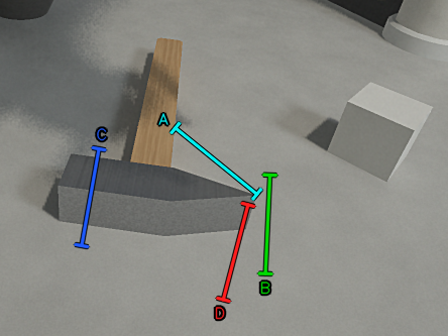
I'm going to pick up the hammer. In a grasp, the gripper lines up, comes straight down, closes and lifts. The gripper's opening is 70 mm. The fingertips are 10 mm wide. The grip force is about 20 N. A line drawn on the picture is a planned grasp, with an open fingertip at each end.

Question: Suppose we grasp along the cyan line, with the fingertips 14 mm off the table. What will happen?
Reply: A finger hits the hammer on the way in.
